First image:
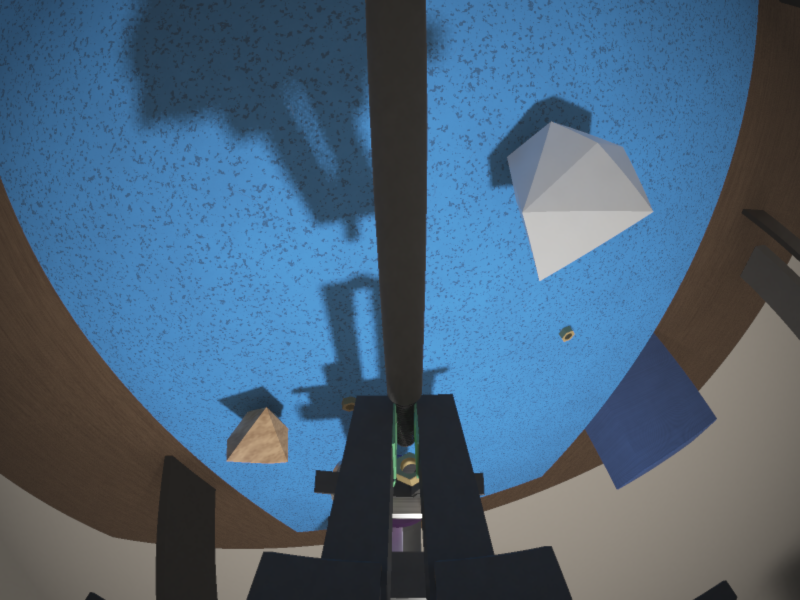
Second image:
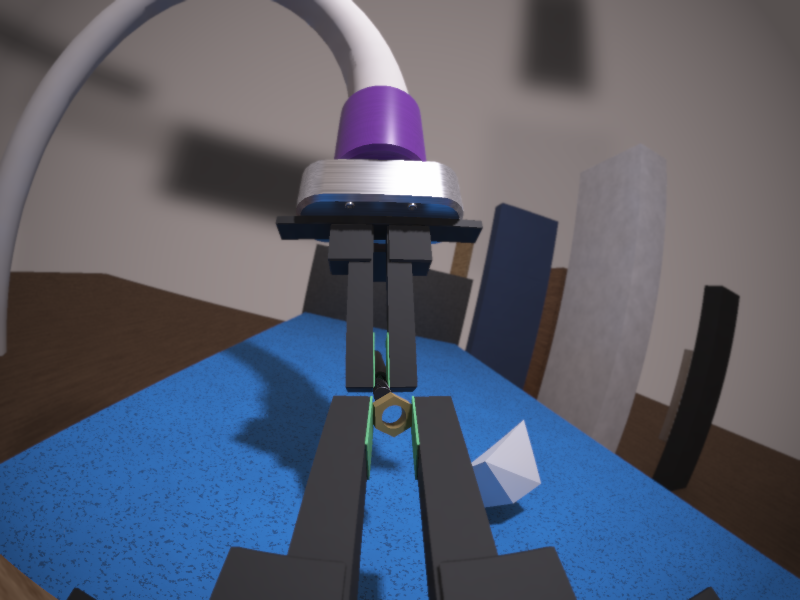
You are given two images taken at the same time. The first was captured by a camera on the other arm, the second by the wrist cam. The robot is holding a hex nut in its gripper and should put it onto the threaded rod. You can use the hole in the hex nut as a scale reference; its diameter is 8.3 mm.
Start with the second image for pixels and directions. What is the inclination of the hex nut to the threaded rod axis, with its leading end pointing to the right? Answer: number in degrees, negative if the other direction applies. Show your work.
Leading end at x=390, y=411
10 mm back along its center line: x=396, y=419
If it were straight, that would be at x=392, y=420
The difference has a component of 3.8 px to the right
At about 3.06 px/mm, that's 3.8 / 3.06 = 1.2 mm
Its rear end leans asin(1.2 / 10) = 7° that way, so its leading end points to the left
So: -7
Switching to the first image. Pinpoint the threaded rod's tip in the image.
x=405, y=438
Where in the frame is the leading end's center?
x=409, y=465
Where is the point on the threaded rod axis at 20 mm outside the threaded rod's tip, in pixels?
x=405, y=461
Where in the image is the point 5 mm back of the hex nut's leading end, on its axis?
x=411, y=470
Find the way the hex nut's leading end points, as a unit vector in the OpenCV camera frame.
[-0.14, -0.80, -0.58]
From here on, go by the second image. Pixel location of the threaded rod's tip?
x=382, y=395
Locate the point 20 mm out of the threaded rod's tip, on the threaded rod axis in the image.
x=385, y=408
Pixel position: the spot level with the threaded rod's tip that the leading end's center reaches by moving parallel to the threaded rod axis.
x=386, y=396
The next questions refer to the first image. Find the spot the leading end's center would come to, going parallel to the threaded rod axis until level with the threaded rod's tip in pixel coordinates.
x=409, y=438
